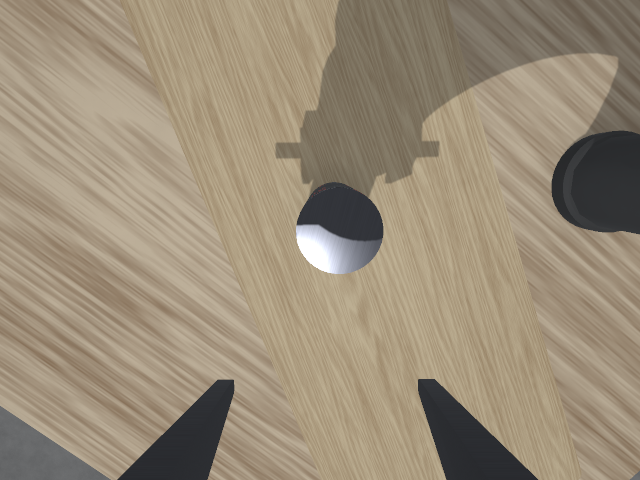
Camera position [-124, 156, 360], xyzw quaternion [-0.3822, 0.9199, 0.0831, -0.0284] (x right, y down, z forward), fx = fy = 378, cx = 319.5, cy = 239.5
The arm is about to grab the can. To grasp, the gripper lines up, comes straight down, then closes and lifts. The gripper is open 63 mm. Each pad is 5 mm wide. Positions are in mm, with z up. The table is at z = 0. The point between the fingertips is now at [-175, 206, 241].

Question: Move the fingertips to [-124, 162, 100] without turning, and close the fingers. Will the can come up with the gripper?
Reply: No.

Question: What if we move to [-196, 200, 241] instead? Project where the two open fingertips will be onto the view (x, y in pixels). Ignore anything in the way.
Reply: [290, 411] and [472, 411]

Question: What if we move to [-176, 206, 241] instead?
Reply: [236, 386] and [420, 386]

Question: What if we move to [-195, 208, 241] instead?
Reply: [272, 426] and [452, 425]

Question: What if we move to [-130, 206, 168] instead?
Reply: [204, 250] and [325, 249]

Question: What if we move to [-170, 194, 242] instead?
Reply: [247, 352] and [435, 351]
